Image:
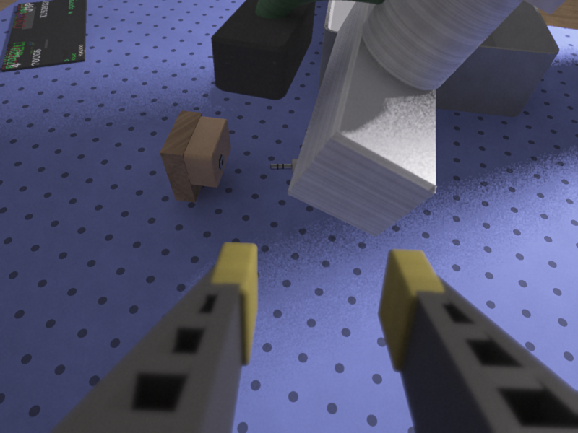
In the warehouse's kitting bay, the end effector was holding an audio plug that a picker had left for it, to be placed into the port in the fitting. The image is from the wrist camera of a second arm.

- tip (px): (270, 166)
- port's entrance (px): (222, 162)
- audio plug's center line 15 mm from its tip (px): (293, 166)
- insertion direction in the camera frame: [-0.99, -0.13, 0.07]
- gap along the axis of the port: 30.9 mm
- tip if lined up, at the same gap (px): (269, 168)
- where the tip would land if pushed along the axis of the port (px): (223, 160)

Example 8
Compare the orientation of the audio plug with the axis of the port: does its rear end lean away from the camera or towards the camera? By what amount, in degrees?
Can't tell exactly from this view: somewhere between 11 degrees towards and 28 degrees away. A closer look or another angle would help.

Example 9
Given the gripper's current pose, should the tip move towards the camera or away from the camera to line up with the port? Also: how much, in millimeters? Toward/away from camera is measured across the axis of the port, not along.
Can't tell exactly from this view: probably between 10.0 mm towards and 1.0 mm away. A closer look or another angle would help.

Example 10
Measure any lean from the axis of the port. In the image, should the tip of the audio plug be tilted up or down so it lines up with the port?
up

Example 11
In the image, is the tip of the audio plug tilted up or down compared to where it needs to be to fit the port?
down
